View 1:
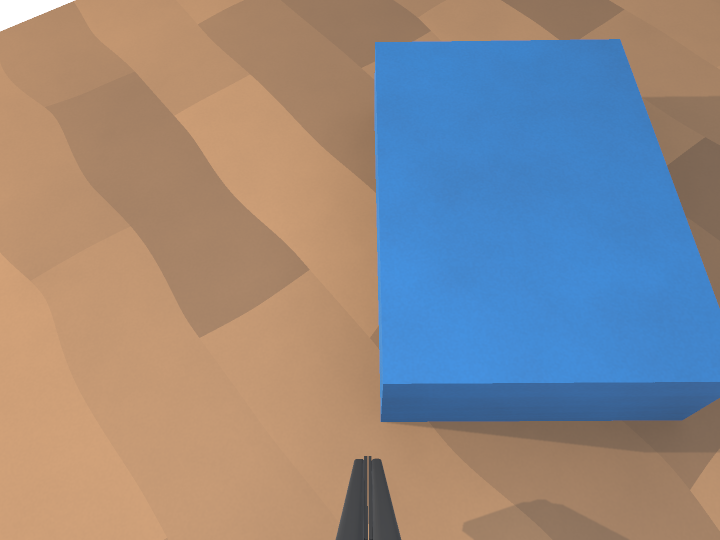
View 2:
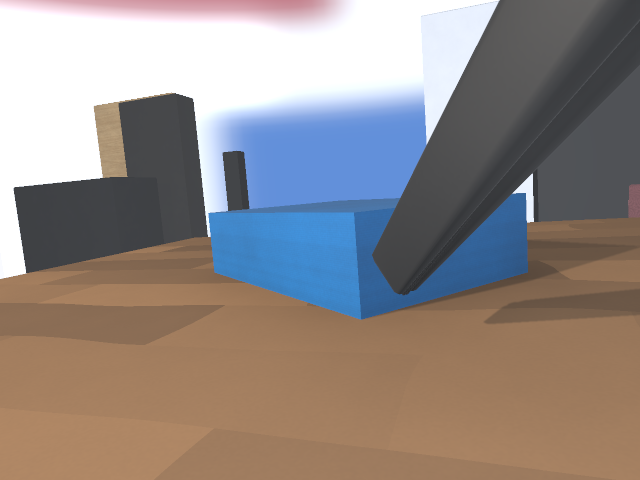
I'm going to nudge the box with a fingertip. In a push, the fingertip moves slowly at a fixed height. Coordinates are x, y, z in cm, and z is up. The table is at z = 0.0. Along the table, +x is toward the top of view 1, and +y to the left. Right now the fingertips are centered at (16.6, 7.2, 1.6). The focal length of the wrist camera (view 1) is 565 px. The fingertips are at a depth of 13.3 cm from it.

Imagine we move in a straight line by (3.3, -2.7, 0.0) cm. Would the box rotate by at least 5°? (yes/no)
no

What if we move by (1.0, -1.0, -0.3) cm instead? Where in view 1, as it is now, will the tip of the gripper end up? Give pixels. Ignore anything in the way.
(408, 437)
